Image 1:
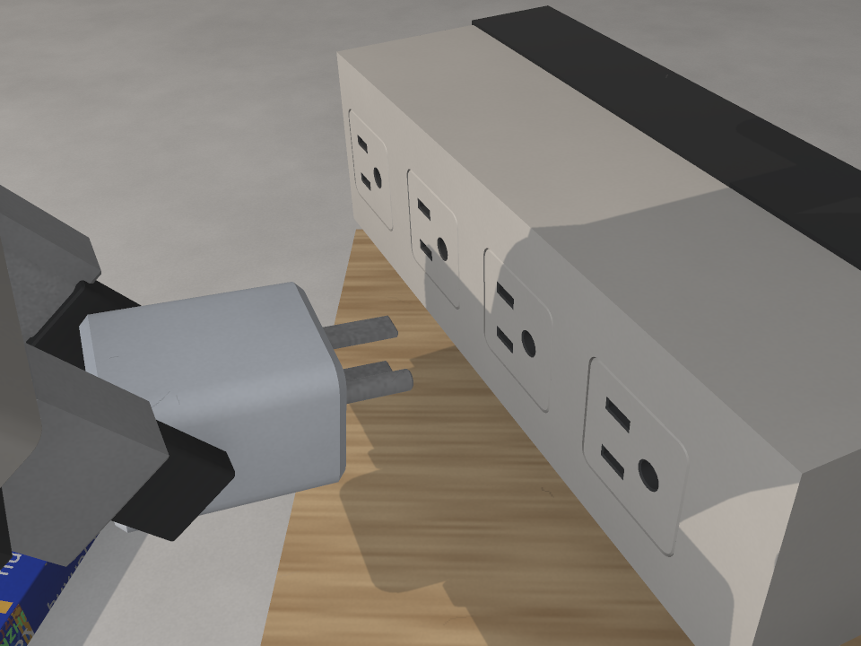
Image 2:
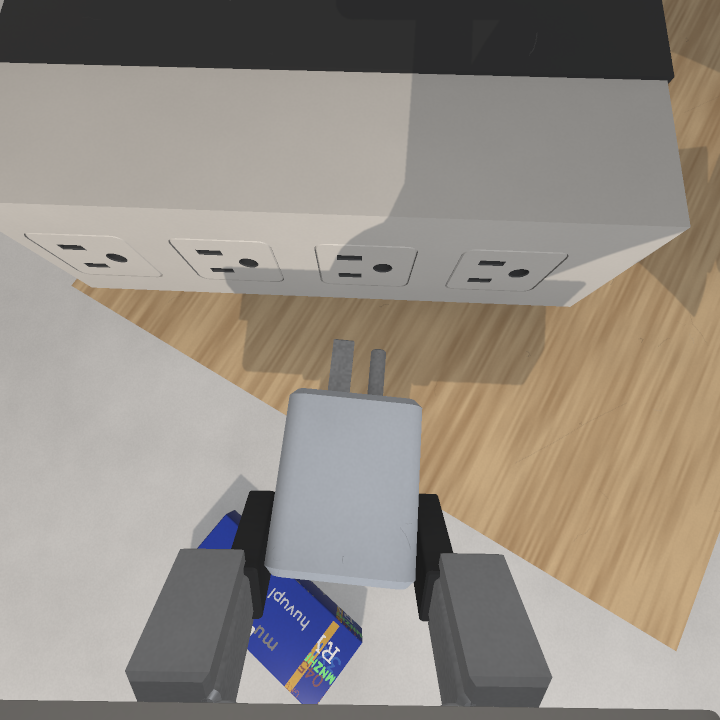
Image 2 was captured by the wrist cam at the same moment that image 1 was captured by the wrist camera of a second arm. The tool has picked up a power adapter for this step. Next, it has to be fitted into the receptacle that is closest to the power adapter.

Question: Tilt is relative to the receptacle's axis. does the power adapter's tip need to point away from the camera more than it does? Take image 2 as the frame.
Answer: no
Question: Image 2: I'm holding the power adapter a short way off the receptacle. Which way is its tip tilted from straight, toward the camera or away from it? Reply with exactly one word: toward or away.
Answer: away
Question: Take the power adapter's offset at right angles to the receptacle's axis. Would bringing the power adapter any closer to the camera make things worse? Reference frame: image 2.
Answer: Yes
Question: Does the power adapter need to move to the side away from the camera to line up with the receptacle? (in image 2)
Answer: Yes
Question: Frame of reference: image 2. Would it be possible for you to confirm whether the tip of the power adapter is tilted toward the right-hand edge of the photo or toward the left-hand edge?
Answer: It is tilted toward the right-hand edge.
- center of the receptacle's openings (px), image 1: (515, 329)
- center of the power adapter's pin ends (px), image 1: (400, 362)
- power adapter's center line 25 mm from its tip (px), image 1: (288, 385)
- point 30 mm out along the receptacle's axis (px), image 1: (394, 368)
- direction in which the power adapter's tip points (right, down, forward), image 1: [0.93, -0.17, 0.33]
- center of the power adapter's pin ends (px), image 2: (360, 349)
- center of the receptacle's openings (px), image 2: (365, 267)
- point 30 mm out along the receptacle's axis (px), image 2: (361, 354)
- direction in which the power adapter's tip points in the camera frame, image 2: [0.10, -0.95, 0.31]
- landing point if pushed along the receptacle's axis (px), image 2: (363, 266)
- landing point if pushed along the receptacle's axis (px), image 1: (514, 326)
